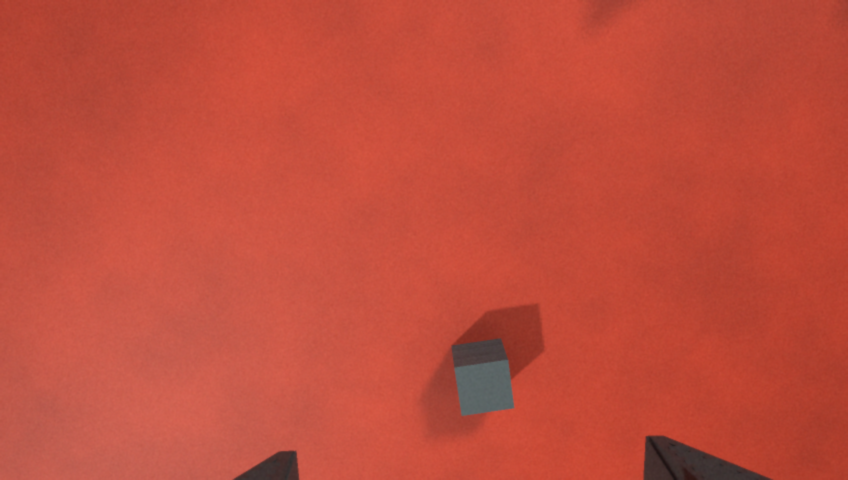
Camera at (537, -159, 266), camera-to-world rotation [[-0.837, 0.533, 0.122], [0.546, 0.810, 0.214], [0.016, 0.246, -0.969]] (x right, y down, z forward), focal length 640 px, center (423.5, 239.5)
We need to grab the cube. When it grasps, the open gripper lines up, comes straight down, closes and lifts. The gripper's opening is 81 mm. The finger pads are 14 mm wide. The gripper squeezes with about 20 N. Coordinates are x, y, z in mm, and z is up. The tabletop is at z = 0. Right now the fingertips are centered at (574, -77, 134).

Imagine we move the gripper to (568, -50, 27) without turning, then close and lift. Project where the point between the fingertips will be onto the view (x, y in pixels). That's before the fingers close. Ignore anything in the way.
(496, 355)

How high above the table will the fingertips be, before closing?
27 mm

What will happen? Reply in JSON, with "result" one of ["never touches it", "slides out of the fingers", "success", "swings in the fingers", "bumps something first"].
{"result": "never touches it"}

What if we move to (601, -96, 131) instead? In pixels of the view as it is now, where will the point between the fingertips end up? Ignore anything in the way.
(332, 459)

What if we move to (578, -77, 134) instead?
(457, 478)

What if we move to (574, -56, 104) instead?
(501, 461)
